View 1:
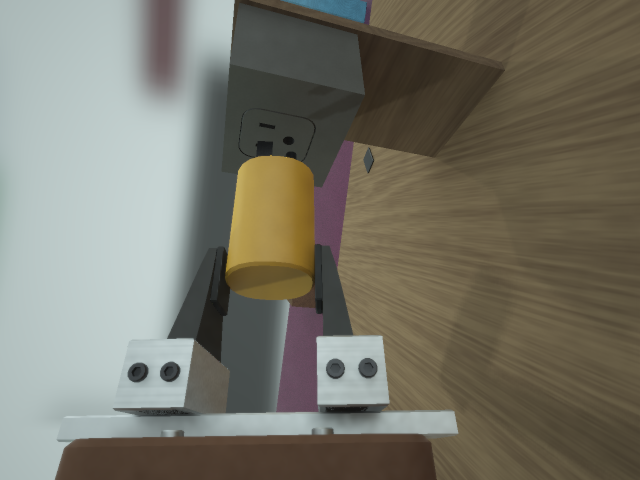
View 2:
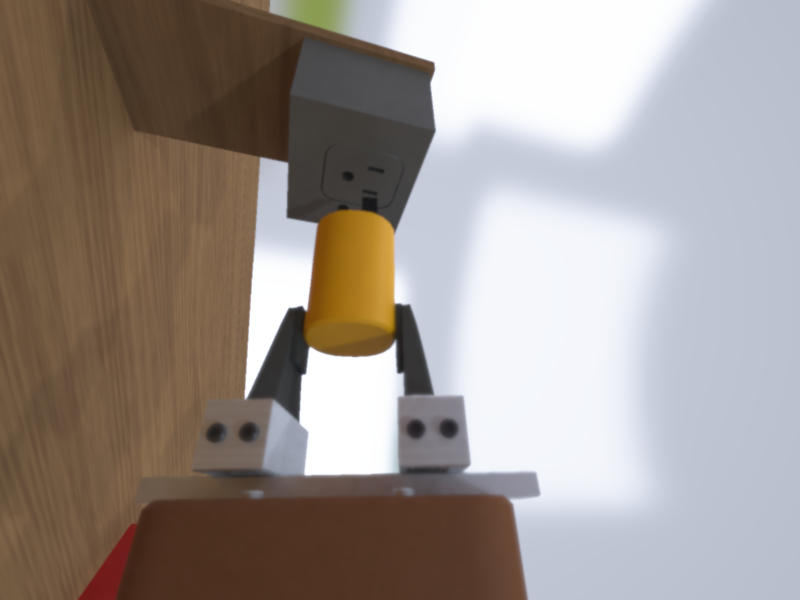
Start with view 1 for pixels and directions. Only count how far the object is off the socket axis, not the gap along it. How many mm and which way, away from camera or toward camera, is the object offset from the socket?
4.3 mm toward the camera.
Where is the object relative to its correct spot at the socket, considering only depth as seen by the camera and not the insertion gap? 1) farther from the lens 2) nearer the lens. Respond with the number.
2
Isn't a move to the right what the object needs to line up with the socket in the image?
No
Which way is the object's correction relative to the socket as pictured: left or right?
Left
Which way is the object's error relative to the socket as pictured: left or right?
Right
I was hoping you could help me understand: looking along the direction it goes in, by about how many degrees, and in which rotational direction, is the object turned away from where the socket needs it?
10° counterclockwise
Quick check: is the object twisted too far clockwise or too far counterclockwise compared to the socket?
counterclockwise
